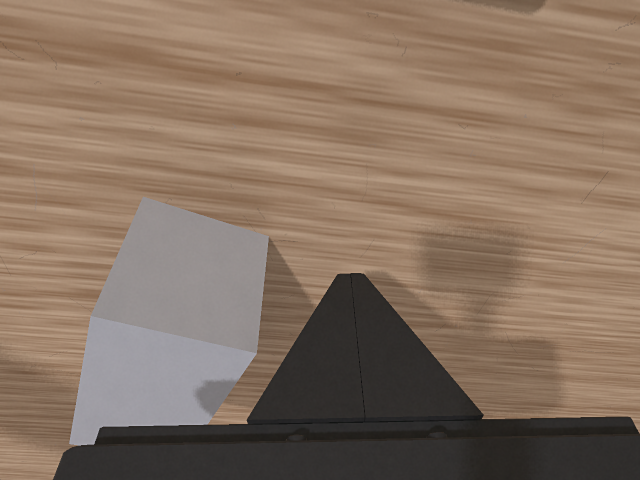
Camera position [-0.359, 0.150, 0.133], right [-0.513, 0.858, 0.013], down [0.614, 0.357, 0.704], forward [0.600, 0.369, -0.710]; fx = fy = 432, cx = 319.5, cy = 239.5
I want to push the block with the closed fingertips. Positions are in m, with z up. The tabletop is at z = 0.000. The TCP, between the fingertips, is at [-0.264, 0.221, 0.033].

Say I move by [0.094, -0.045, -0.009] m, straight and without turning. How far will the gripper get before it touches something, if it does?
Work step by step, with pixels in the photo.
Path of the gripper's tip: [350, 277] to [156, 345]
Height above the table: 0.033 m to 0.024 m
After 0.019 m, a finger hits the block at [256, 353].
Answer: About 0.019 m
